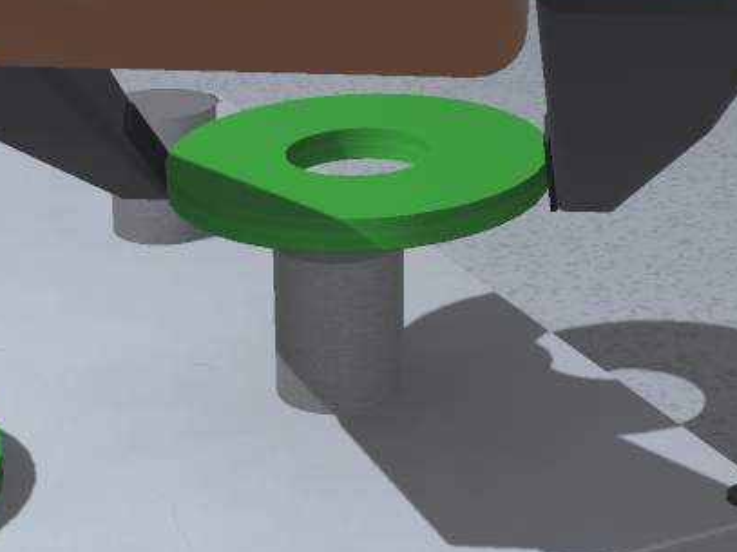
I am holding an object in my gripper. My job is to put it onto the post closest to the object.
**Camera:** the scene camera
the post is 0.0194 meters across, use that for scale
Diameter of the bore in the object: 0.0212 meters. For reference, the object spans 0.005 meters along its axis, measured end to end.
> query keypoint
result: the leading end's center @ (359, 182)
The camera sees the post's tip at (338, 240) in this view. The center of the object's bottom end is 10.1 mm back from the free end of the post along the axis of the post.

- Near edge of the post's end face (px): (338, 263)
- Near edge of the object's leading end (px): (362, 253)
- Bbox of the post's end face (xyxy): [272, 218, 403, 263]
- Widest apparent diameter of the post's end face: 131 px
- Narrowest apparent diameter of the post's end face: 45 px
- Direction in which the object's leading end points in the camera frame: [0.01, 0.95, 0.32]
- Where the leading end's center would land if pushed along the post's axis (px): (360, 247)
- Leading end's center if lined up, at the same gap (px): (337, 176)

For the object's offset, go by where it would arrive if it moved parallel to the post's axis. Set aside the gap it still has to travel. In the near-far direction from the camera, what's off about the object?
It's too near the camera.

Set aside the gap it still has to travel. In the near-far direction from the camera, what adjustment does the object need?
Move it farther from the camera.

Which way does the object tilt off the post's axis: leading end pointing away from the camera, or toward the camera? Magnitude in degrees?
Away, 1°

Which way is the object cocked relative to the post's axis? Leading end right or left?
Right
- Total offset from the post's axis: 4.6 mm
